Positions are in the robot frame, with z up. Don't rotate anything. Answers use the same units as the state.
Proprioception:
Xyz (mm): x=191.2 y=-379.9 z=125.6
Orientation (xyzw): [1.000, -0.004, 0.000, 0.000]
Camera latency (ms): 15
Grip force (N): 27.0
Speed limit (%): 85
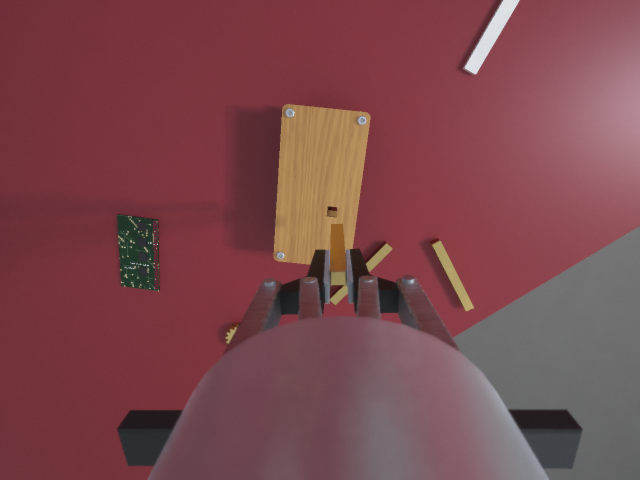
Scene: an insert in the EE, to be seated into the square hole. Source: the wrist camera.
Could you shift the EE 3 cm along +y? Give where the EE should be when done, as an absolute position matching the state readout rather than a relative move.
x=191.2 y=-349.9 z=125.6
